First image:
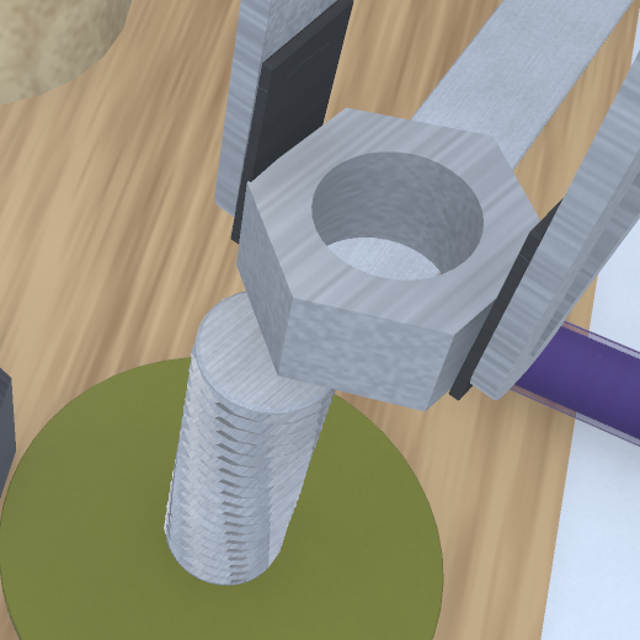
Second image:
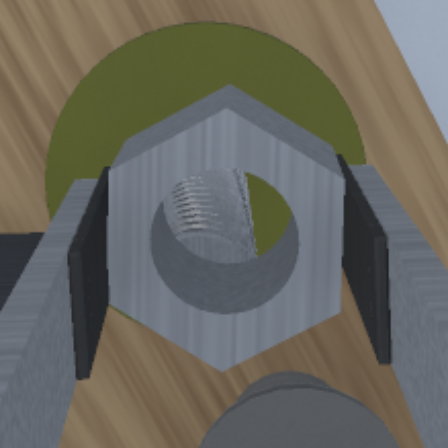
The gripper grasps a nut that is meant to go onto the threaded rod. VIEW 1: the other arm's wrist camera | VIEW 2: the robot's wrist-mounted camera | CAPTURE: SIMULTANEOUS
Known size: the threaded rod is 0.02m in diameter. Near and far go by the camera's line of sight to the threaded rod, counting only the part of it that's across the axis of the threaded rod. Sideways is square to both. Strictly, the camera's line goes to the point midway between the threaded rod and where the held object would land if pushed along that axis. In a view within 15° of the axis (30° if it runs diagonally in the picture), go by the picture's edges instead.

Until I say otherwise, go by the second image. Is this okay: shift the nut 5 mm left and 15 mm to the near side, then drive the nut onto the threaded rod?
Not yet. That move goes the wrong way. Tilt the nut's back end 3 deg right, pivoting on its leading end. Shift the nut 5 mm left and 15 mm to the far side. Then slide it straight on.
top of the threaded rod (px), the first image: [269, 347]
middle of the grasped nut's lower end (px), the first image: [373, 297]
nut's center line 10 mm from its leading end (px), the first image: [386, 249]
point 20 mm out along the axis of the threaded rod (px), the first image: [292, 256]
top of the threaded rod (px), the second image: [199, 291]
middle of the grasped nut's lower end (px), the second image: [227, 200]
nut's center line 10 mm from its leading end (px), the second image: [225, 223]
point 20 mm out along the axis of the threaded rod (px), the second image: [197, 357]
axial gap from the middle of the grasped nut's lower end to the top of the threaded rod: 1 mm
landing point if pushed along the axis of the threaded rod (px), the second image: [227, 198]
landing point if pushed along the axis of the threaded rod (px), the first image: [371, 301]
